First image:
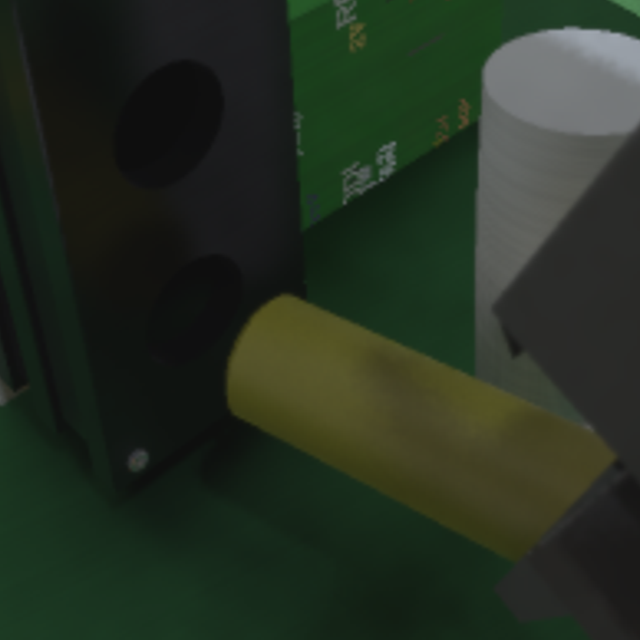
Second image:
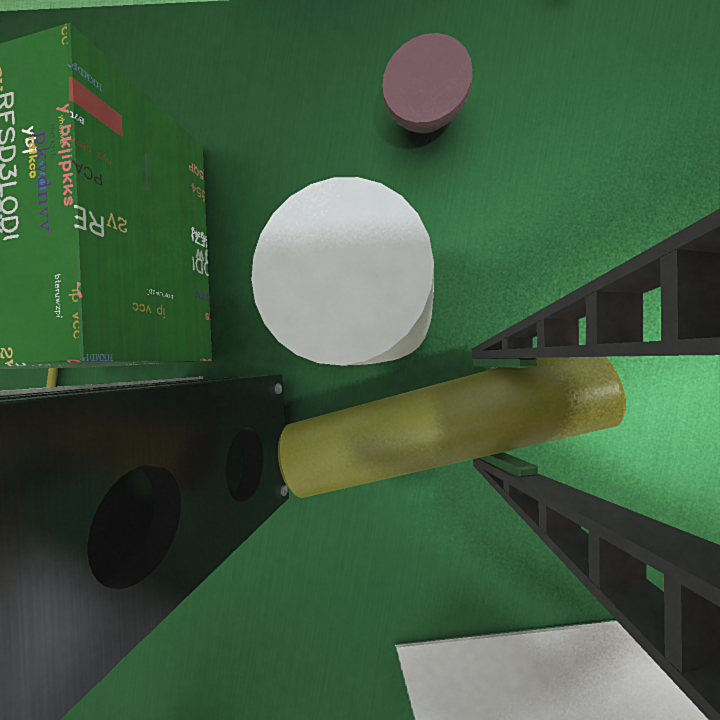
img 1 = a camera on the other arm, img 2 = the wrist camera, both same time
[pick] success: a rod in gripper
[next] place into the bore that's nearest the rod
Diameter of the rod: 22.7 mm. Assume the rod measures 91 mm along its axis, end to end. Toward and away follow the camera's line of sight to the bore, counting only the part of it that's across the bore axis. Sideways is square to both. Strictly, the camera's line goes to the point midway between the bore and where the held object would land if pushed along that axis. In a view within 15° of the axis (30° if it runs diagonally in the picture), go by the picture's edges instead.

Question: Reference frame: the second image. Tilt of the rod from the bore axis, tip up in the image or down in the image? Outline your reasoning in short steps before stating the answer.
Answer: Tip at [293, 460]
50 mm back along its center line: [451, 421]
If it were straight, that would be at [458, 460]
The difference has a component of 38.6 px up in the image
At about 3.6 px/mm, that's 38.6 / 3.6 = 10.7 mm
Its rear end leans asin(10.7 / 50) = 12° that way, so its tip points down in the image
Answer: down
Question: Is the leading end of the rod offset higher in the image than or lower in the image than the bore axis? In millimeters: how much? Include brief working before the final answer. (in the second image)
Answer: Tip at [293, 460], bore at [246, 463]
Gap along the axis ≈ 16.3 mm
Pushed straight in, it lands at [246, 460]
Its miss has a component of 3.1 px up in the image
Scale that way ≈ 3.24 px/mm
Offset = 3.1 / 3.24 = 1.0 mm
Answer: higher, 1.0 mm
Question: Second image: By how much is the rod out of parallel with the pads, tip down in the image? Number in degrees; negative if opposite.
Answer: 16
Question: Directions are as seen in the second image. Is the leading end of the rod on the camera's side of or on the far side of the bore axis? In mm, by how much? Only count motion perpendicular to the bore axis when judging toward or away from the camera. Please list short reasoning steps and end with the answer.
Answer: The second image: tip at [293, 460], bore at [246, 463]
The first image: tip at [259, 352], bore at [195, 310]
Let g be the gap along the axis, d the offset away from the second image's camera, and s the offset downward in the second image
s ≈ -0.9 mm
In the second image it looks 14.0 mm out along the axis: 0.87 g + 0.49 d = 14.0
In the first image it looks -0.9 mm across the axis (down is positive): 0.73 d + 0.68 s = -0.9
Solving: g = 16.3 mm, d = -0.4 mm
Answer: camera's side, 0.4 mm
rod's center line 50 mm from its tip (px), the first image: [526, 483]
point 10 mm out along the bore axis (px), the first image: [231, 337]
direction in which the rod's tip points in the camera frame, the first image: [-0.80, -0.30, 0.52]
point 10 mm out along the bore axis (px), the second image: [275, 463]
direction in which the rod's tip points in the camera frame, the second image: [-0.94, 0.28, 0.18]
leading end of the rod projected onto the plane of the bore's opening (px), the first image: [199, 307]
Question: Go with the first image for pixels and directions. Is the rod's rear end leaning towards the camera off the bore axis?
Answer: no
